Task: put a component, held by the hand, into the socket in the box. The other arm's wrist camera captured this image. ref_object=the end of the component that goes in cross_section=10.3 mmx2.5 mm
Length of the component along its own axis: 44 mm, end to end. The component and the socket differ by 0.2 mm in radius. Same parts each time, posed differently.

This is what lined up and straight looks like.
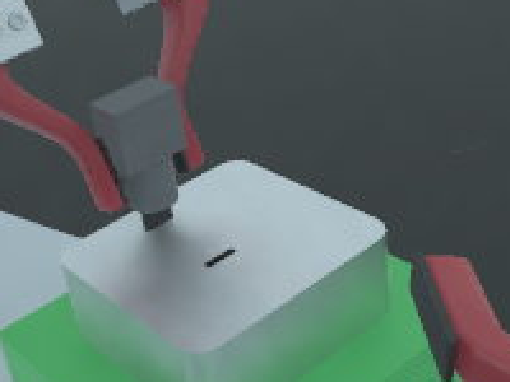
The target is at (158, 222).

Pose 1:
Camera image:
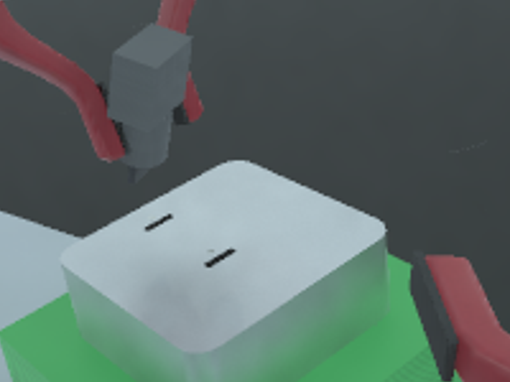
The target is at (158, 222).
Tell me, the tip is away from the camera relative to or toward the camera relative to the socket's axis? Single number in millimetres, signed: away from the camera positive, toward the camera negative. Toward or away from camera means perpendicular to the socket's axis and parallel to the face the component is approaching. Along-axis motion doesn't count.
-3
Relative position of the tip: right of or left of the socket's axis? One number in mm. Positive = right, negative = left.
-3
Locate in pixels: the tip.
(138, 175)
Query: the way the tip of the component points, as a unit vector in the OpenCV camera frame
[-0.13, 0.81, 0.58]
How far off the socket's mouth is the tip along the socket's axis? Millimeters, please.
19 mm

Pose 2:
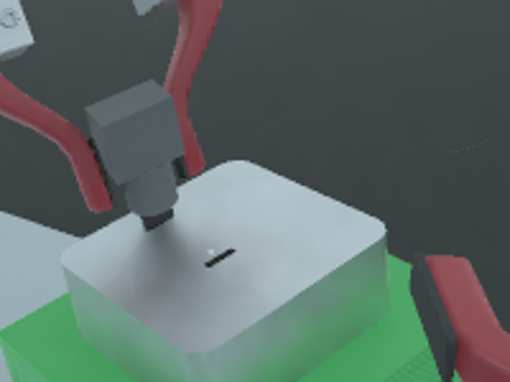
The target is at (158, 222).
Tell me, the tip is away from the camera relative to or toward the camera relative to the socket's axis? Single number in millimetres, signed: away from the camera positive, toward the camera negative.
0
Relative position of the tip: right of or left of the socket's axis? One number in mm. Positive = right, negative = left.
0
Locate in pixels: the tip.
(158, 221)
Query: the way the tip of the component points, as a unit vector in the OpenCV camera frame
[0.17, 0.79, 0.58]
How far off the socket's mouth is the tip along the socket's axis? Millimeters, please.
1 mm

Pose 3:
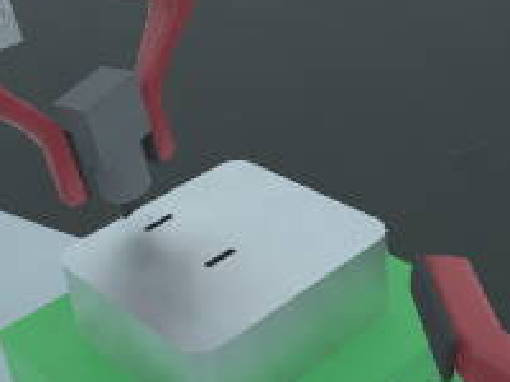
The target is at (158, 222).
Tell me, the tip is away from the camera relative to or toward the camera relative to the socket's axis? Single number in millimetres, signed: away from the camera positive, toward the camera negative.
4
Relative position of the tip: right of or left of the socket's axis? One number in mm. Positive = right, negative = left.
-7
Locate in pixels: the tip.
(133, 209)
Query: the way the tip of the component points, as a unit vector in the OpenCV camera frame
[0.22, 0.81, 0.54]
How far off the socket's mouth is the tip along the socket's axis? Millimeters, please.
4 mm

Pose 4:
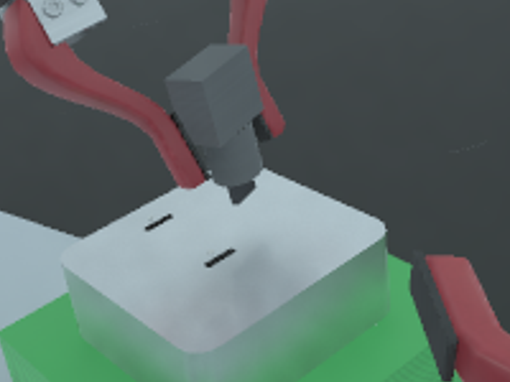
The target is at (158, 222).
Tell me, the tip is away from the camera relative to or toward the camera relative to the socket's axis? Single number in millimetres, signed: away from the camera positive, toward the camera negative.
-10
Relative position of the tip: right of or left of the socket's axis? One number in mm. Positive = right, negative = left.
27
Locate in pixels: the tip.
(244, 196)
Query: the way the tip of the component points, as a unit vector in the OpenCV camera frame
[0.26, 0.85, 0.46]
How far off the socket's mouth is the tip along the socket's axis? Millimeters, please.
10 mm

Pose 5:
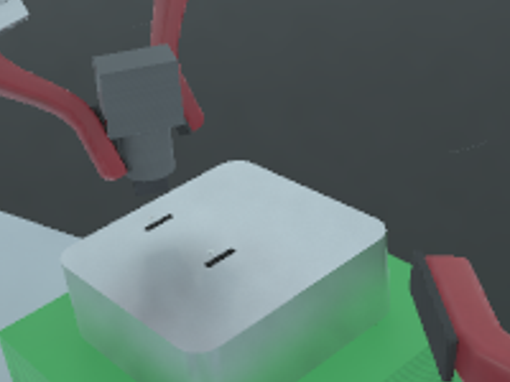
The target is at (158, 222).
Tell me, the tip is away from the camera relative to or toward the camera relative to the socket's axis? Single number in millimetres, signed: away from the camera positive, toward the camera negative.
0
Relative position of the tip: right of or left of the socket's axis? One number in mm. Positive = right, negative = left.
0
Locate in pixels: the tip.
(152, 191)
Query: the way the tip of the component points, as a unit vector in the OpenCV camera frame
[0.09, 0.86, 0.50]
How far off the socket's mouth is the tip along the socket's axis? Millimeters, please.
11 mm

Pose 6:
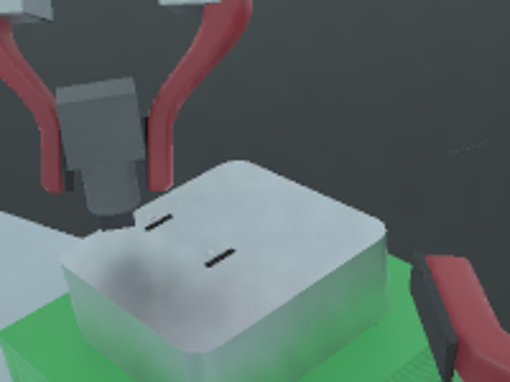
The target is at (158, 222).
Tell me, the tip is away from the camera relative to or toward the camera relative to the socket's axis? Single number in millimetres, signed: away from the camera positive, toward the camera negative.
-7
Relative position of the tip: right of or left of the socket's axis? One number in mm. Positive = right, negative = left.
-12
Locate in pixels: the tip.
(118, 227)
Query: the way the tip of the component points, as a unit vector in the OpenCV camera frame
[0.11, 0.90, 0.43]
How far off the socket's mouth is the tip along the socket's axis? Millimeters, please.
6 mm

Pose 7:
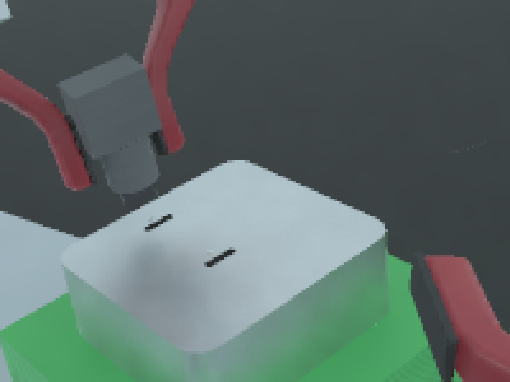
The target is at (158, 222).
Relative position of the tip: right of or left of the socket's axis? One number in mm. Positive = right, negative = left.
-4
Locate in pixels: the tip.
(140, 200)
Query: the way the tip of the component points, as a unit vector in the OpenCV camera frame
[0.22, 0.82, 0.54]
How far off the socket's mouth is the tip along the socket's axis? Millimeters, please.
9 mm
